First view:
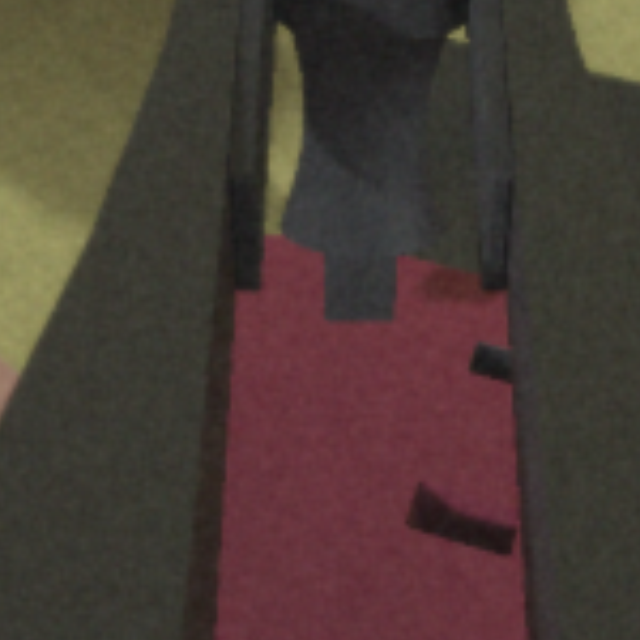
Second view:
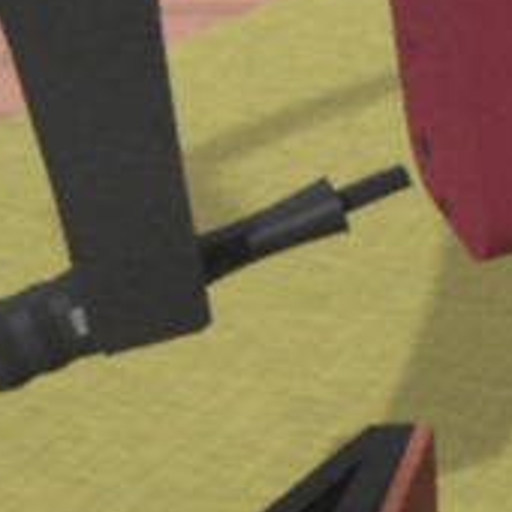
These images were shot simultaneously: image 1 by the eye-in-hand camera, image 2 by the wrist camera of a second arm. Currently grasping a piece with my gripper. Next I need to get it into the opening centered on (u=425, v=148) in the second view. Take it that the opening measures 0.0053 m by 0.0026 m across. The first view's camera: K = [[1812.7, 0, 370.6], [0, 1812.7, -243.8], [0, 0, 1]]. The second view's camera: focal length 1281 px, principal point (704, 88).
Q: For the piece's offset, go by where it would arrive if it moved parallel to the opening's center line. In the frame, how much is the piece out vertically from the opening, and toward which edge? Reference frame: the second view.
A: 2.4 mm, toward the bottom edge

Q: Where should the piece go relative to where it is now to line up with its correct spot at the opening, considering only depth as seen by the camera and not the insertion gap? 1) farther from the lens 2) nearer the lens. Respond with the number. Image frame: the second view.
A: 1

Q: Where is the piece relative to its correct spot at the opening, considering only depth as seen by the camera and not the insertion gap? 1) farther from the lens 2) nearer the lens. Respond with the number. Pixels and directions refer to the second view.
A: 2

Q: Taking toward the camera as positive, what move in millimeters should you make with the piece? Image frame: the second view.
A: -10.8 mm

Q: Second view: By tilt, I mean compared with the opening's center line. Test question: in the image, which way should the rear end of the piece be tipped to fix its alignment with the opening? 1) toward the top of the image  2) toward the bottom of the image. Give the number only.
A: 1

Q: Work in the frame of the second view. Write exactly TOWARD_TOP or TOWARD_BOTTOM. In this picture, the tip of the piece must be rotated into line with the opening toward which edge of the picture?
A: TOWARD_BOTTOM

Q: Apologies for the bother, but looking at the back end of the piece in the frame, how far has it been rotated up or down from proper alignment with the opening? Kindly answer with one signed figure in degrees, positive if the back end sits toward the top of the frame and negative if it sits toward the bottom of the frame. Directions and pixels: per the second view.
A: -11°

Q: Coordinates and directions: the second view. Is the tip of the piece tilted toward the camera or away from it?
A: toward
